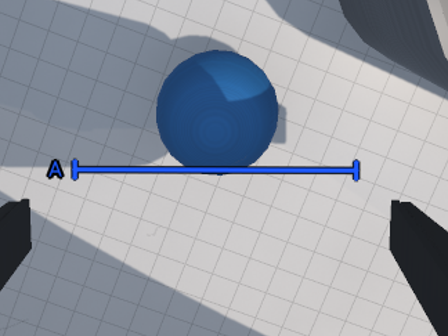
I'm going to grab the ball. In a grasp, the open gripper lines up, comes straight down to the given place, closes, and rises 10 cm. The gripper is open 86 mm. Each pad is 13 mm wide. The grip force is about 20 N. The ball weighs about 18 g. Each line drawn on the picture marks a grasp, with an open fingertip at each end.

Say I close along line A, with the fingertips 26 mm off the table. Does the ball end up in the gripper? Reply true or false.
false
